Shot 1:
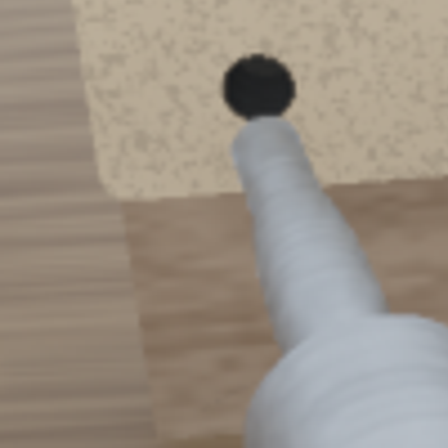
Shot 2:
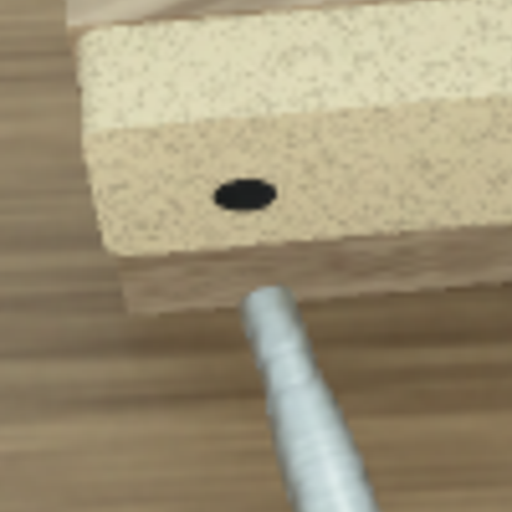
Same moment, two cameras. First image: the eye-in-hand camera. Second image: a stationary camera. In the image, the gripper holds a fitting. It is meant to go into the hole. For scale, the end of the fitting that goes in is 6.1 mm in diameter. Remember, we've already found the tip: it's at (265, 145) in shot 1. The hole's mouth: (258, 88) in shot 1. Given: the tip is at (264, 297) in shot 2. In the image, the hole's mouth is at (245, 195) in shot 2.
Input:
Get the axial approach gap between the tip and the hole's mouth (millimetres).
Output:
12.8 mm
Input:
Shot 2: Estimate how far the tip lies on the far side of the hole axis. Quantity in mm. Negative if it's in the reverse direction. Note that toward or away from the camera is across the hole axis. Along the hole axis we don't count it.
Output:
-0.1
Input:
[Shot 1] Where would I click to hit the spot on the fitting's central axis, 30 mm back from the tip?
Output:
(347, 361)
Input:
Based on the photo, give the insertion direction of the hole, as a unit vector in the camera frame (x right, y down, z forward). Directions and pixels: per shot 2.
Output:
[-0.10, -0.82, 0.56]
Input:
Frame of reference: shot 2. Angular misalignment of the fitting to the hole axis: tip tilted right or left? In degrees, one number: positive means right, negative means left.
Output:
-14.5
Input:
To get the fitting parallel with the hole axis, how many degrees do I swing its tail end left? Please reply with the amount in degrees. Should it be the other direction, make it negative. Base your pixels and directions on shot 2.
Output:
14.5
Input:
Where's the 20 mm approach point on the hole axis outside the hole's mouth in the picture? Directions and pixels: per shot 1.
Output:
(242, 183)
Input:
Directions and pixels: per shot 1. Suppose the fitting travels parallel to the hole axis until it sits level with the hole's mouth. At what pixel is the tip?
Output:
(273, 87)
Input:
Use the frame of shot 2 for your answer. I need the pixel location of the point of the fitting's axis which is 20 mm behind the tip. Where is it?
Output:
(321, 468)
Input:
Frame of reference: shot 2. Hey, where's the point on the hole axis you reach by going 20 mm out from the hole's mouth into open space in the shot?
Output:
(253, 358)
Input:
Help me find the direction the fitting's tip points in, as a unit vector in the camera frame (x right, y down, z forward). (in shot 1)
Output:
[-0.29, -0.48, 0.83]
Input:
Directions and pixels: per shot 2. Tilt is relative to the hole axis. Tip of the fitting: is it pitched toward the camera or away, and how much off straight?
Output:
Toward, 8.5°
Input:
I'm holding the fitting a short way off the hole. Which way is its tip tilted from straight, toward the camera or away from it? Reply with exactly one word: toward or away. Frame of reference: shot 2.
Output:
toward
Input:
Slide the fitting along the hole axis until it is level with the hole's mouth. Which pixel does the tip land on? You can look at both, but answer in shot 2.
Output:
(258, 194)
